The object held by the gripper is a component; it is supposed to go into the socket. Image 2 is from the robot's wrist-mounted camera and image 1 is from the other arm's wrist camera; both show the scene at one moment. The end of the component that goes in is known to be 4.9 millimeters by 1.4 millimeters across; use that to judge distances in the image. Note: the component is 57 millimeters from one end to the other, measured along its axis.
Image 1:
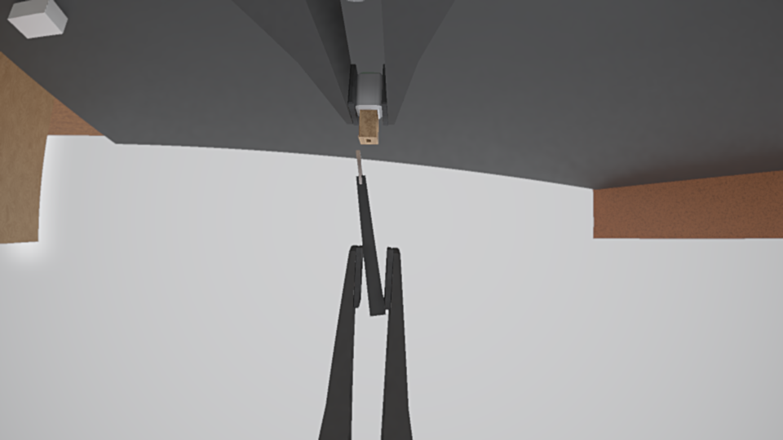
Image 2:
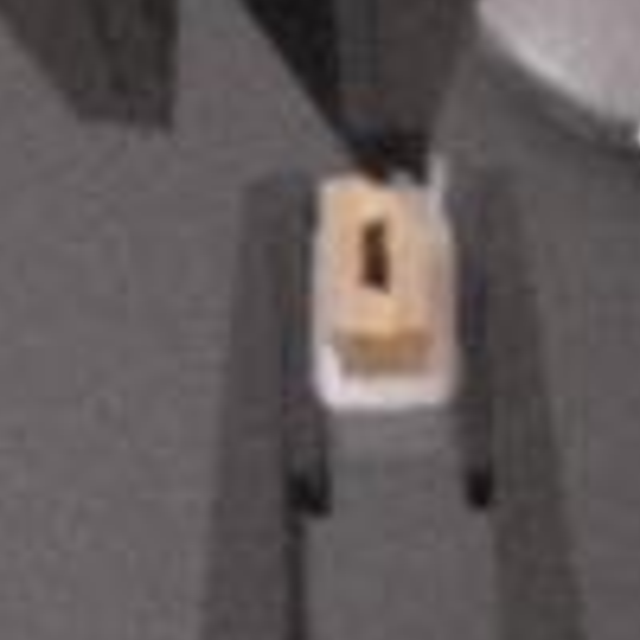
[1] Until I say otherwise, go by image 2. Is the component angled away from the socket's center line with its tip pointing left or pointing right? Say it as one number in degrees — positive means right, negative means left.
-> 8
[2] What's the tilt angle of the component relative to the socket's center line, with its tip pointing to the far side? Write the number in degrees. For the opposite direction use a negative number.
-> -2
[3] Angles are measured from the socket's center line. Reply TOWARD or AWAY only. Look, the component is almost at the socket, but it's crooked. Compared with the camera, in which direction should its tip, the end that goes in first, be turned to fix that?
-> AWAY
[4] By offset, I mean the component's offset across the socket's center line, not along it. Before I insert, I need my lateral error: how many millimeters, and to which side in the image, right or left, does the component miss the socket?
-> 3.8 mm, right
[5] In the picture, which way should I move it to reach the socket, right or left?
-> left
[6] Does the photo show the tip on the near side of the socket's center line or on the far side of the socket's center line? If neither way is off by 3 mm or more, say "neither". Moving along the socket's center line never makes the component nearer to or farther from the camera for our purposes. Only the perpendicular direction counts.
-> neither
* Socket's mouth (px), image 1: (368, 140)
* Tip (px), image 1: (358, 151)
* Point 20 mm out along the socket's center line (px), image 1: (366, 197)
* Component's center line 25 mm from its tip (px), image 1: (366, 221)
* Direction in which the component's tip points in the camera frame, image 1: [-0.12, -0.99, 0.03]
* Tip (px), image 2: (431, 209)
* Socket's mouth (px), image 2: (374, 254)
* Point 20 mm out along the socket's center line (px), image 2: (353, 135)
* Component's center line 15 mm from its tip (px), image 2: (382, 117)
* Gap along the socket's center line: 3.6 mm
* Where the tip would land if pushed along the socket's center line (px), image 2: (434, 229)
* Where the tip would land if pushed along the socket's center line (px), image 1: (358, 141)
